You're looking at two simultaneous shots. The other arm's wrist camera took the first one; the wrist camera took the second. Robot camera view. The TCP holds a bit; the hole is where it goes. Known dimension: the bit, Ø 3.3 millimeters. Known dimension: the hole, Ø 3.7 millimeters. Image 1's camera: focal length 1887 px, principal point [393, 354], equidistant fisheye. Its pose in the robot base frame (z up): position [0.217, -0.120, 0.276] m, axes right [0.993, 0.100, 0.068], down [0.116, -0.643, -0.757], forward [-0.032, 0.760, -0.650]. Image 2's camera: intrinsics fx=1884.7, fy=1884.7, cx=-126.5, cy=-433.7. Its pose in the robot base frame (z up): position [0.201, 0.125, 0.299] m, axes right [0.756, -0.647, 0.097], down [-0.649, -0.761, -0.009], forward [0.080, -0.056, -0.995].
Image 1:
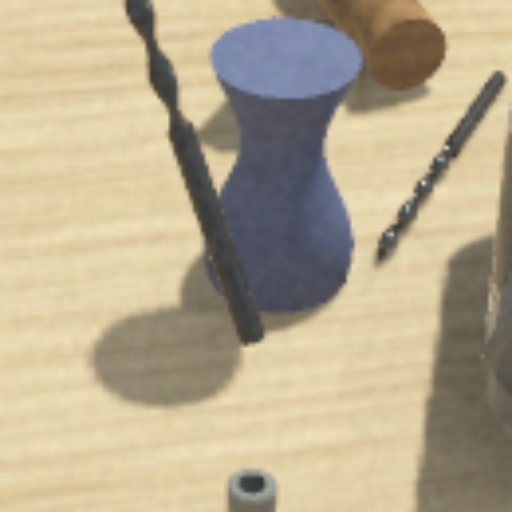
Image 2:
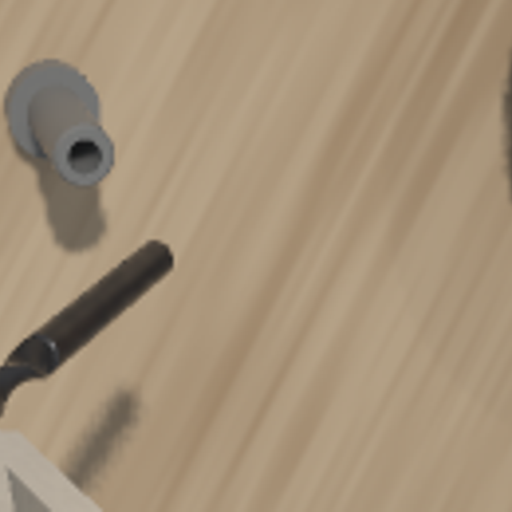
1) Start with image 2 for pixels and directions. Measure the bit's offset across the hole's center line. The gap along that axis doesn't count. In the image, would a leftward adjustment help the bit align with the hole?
Yes
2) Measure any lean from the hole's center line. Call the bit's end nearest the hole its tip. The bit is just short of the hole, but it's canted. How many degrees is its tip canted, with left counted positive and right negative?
-34°
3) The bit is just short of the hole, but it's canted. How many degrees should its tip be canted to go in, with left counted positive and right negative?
+34°
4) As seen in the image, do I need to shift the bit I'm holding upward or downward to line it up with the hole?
upward
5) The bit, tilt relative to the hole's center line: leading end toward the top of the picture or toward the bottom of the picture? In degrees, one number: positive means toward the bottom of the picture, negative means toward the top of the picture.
2
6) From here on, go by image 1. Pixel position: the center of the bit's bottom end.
[253, 341]
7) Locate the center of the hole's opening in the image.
[252, 483]
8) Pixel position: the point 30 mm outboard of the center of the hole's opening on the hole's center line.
[256, 303]
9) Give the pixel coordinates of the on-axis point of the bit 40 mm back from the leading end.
[144, 23]
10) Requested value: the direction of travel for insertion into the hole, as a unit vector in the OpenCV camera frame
[-0.07, 0.76, 0.65]
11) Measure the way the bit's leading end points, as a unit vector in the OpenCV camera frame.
[0.31, 0.92, 0.23]
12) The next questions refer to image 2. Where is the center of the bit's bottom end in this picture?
[158, 257]
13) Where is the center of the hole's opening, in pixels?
[84, 157]
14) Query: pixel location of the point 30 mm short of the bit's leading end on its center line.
[25, 367]
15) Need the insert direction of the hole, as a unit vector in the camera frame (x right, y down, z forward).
[-0.10, 0.01, 1.00]
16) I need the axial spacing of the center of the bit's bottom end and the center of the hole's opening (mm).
25.7 mm
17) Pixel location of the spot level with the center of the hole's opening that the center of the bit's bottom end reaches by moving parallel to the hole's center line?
[97, 170]
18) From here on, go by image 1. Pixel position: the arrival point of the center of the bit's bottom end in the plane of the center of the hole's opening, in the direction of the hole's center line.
[250, 494]
